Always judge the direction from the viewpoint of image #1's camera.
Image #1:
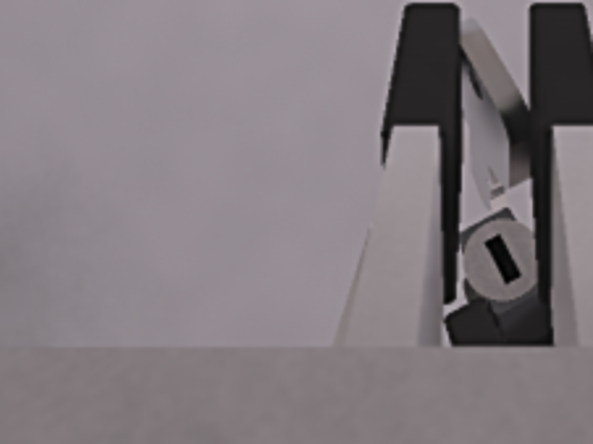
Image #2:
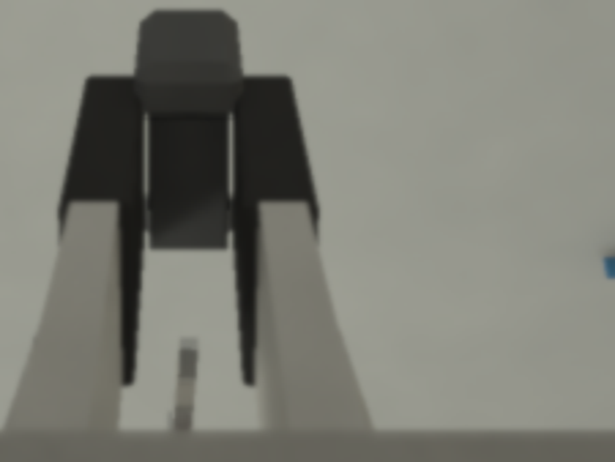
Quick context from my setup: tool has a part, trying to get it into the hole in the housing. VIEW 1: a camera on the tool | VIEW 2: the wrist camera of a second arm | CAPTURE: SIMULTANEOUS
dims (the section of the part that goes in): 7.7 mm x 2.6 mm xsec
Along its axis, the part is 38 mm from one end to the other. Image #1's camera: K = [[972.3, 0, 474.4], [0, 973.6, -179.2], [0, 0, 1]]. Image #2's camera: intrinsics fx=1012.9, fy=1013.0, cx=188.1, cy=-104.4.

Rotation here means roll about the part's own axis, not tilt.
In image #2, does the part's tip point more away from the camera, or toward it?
toward
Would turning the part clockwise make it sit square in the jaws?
yes
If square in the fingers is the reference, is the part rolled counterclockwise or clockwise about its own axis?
counterclockwise
